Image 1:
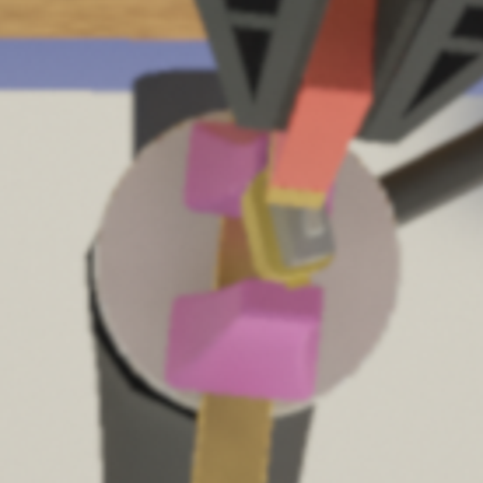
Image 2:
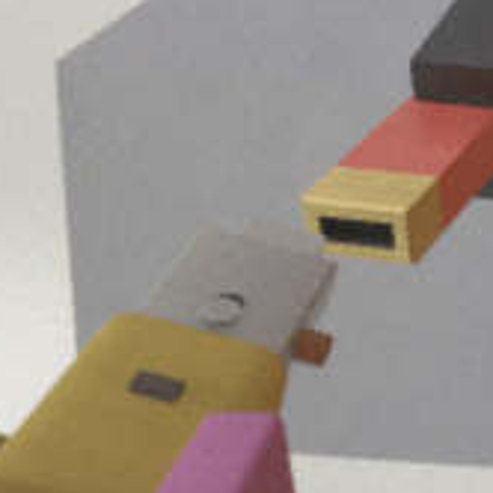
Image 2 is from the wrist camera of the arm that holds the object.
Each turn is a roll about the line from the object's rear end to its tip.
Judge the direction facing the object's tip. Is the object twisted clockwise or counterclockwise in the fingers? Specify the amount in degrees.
19° counterclockwise
